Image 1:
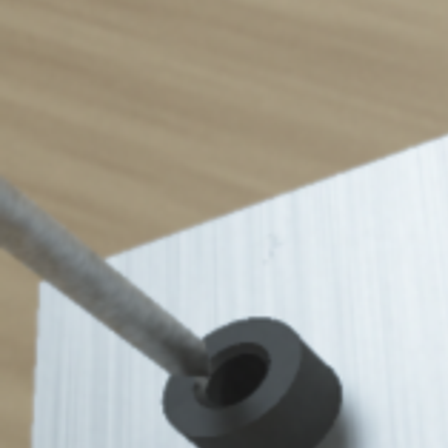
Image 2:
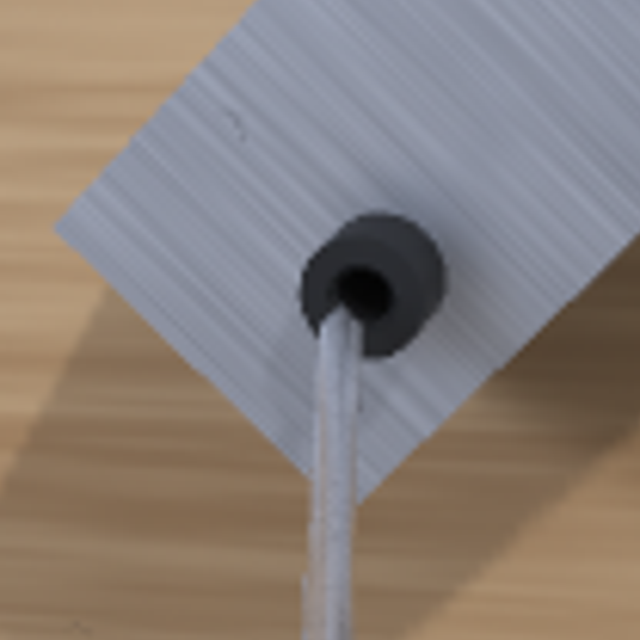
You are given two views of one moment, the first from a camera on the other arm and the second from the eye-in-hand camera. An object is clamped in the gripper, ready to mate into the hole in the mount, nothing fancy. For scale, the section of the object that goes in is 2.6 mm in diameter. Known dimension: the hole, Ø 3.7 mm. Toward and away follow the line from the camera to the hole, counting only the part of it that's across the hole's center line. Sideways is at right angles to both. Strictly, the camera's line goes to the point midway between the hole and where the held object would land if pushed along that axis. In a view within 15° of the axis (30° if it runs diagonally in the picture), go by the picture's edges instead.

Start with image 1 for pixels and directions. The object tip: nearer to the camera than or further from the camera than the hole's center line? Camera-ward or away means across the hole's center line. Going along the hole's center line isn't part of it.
Further
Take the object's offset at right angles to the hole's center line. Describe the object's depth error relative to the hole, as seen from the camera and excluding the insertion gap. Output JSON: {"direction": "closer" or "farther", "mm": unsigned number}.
{"direction": "farther", "mm": 1.2}
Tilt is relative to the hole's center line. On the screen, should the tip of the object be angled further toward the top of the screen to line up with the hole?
No
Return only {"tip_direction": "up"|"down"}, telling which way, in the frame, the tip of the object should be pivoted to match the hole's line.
{"tip_direction": "down"}
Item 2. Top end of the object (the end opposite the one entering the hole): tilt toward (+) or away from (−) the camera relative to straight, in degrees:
17°
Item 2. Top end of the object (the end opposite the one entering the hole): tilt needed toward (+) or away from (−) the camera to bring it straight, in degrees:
-17°
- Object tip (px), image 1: [208, 374]
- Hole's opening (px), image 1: [231, 375]
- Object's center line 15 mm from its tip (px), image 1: [104, 292]
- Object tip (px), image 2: [341, 306]
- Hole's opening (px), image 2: [361, 298]
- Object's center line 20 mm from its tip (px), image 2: [335, 447]
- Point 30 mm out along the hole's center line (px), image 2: [202, 468]
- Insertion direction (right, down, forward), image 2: [0.27, -0.34, 0.90]
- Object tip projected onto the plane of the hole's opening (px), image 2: [342, 305]
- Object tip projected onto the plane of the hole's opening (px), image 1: [209, 376]
